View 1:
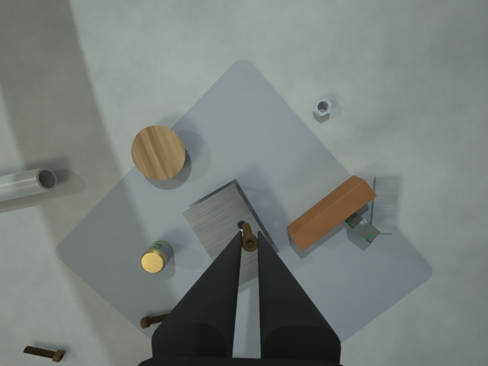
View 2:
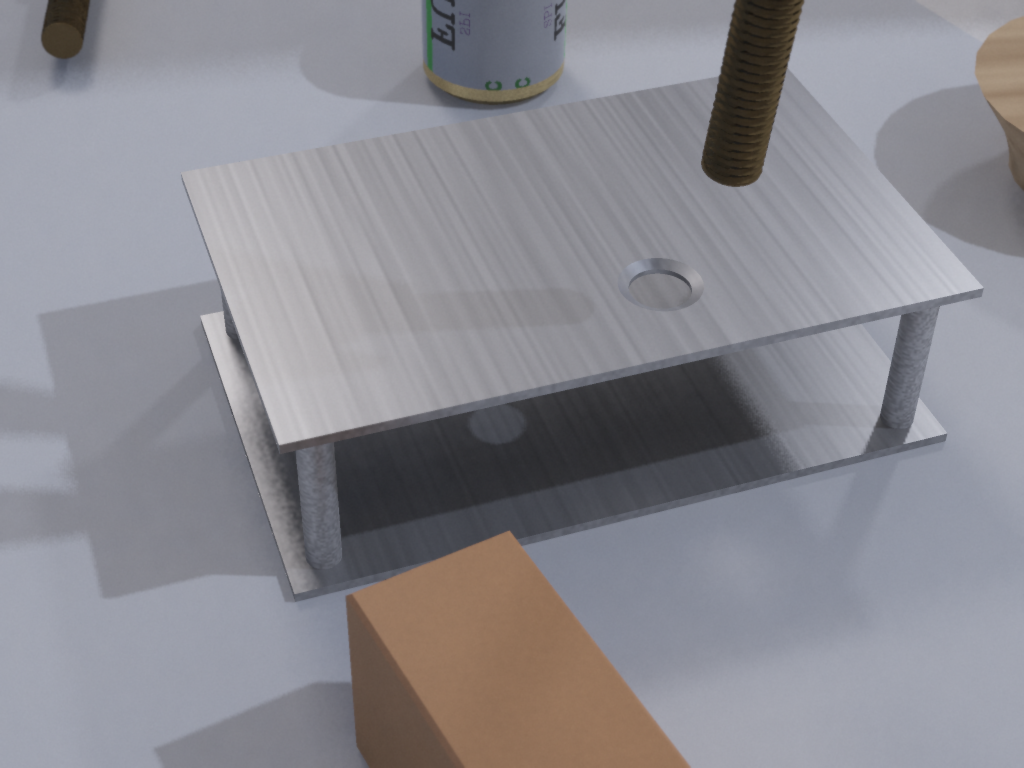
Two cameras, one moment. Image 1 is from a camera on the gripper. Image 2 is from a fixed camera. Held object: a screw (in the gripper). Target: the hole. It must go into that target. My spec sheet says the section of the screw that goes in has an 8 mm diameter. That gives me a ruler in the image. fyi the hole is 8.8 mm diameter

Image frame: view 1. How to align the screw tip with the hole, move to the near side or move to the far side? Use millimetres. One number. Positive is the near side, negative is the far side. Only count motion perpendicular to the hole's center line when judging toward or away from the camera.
-8

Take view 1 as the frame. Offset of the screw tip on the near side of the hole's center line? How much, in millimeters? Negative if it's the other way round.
8

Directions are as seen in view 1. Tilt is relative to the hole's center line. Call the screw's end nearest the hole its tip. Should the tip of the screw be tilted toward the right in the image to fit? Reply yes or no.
yes

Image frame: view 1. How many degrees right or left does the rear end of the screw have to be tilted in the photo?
4.7° left.

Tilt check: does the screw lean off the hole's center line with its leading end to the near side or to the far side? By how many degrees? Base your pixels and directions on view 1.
Far side, 5.4°

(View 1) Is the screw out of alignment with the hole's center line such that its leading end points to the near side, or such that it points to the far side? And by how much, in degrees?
Far side, 5.4°
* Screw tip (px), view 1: (246, 226)
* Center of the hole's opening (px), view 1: (242, 225)
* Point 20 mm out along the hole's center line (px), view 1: (241, 233)
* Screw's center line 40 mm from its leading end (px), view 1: (249, 241)
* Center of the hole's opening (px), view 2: (660, 284)
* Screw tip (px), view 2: (730, 168)
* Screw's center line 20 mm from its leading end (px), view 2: (760, 38)
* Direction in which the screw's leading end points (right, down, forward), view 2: [-0.08, 0.67, 0.73]
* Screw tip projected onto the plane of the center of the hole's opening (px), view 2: (713, 312)
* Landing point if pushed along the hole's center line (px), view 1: (246, 218)
